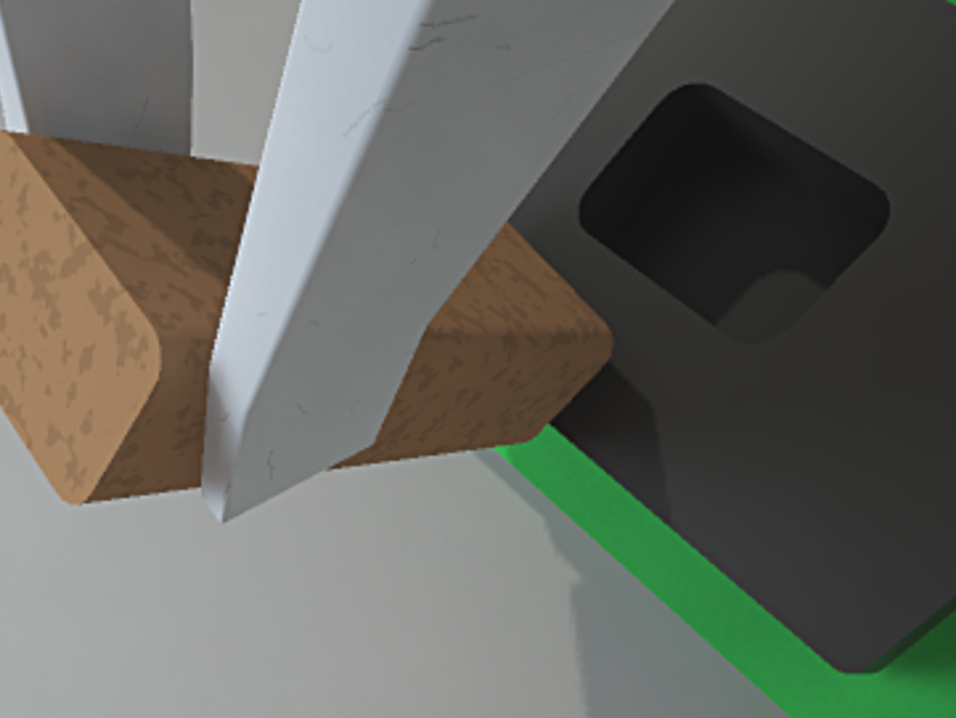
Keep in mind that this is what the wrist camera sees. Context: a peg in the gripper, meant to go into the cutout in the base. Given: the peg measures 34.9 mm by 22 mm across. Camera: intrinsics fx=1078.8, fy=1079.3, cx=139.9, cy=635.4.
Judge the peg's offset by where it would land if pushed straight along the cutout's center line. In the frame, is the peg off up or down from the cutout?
down

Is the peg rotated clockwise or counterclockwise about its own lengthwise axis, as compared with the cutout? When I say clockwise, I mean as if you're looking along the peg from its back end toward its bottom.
Clockwise

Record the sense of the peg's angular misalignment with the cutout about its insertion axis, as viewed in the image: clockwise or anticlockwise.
clockwise

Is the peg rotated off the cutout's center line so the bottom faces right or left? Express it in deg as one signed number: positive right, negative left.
11

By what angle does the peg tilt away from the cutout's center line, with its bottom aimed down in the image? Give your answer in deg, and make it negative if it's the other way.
-12

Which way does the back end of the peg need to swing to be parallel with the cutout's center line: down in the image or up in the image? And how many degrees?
Up, 12°

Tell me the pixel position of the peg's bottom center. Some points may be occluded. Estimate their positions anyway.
(494, 320)

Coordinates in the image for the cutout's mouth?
(721, 211)

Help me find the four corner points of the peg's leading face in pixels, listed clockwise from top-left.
(470, 184), (625, 343), (518, 454), (384, 301)

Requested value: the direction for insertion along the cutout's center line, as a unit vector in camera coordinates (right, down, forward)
[0.62, 0.03, 0.79]

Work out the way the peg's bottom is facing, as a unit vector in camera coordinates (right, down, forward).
[0.74, -0.19, 0.64]

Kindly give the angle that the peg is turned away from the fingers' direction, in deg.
58°

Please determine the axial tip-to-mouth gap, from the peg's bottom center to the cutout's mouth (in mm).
6.6 mm

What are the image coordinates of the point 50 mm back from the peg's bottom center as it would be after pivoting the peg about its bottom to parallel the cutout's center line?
(341, 209)

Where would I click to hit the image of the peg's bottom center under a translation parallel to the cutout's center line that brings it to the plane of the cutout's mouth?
(510, 331)

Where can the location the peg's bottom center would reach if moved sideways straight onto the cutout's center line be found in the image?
(712, 194)
